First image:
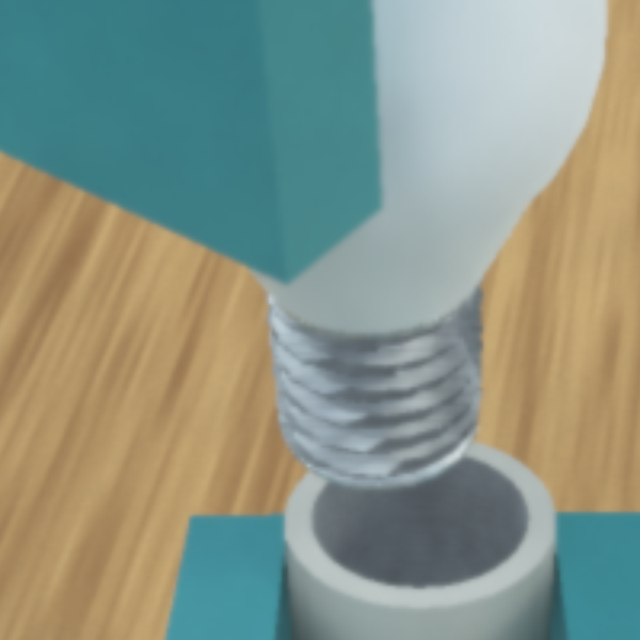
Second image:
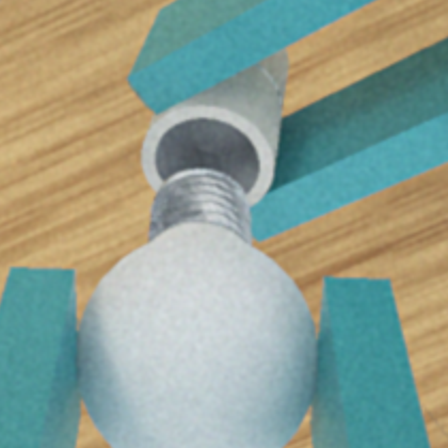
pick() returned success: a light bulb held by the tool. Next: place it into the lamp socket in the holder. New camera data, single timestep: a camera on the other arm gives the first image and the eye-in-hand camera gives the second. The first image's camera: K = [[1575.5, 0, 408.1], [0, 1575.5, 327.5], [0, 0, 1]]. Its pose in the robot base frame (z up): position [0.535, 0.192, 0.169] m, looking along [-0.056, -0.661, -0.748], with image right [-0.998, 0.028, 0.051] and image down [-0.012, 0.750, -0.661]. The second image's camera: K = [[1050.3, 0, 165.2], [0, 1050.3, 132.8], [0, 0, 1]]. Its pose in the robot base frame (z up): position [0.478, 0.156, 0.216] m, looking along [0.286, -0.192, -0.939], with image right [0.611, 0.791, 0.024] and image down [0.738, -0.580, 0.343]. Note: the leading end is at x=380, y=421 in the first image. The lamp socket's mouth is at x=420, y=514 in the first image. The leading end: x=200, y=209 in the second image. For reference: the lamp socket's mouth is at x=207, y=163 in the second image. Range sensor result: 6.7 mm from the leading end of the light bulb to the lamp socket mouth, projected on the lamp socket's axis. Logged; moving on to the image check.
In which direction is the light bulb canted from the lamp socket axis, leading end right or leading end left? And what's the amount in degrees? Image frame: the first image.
right, 1°
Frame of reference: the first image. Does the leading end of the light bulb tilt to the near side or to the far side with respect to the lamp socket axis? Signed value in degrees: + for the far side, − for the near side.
8
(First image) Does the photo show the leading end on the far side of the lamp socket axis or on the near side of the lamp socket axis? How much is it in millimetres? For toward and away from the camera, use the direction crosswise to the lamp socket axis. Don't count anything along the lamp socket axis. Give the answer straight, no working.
far side, 1.9 mm
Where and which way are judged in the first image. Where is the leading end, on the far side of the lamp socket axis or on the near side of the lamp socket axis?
far side
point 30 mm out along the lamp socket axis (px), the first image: x=417, y=120
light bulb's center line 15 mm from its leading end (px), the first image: x=371, y=247
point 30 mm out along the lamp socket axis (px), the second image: x=172, y=303
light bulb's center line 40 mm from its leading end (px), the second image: x=195, y=415
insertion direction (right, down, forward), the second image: [0.17, -0.53, 0.83]
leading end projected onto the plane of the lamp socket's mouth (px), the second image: x=207, y=181
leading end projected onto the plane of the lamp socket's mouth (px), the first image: x=382, y=498
